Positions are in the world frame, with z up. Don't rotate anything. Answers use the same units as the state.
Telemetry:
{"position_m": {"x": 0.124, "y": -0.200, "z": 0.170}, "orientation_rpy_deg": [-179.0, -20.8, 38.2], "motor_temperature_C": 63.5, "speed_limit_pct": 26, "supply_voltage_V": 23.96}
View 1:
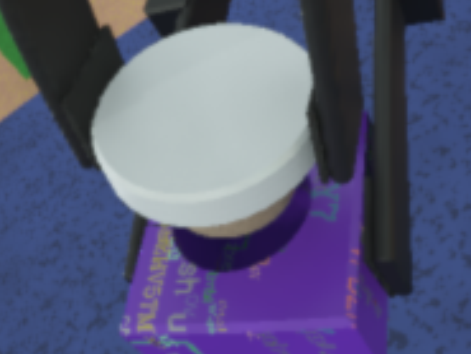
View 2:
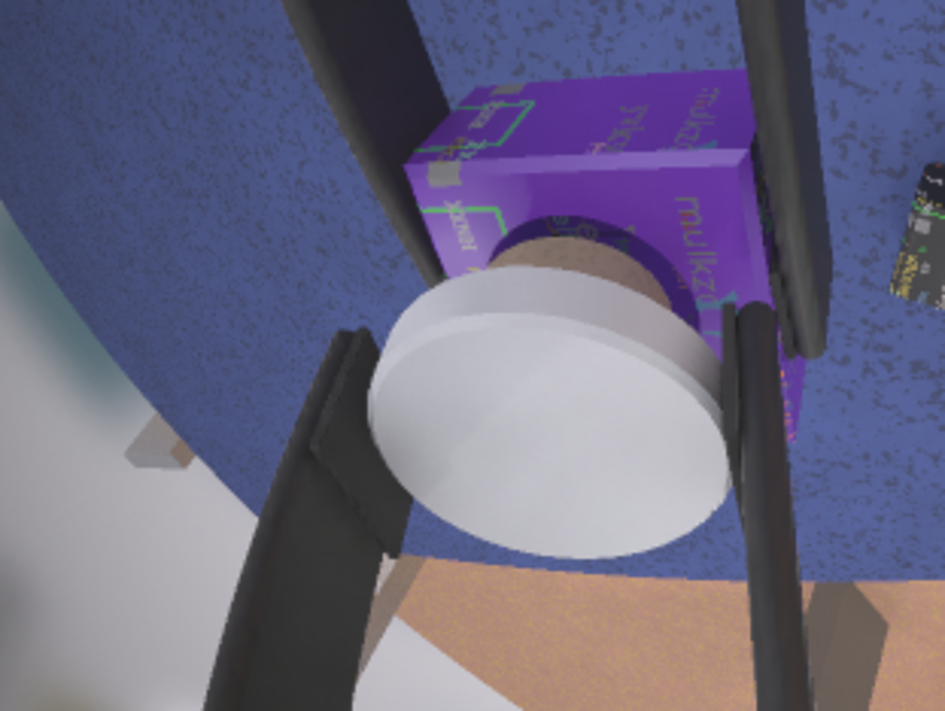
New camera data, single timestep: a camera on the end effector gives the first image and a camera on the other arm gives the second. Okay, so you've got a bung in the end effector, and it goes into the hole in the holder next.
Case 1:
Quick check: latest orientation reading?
[-179.0, -20.8, 38.2]
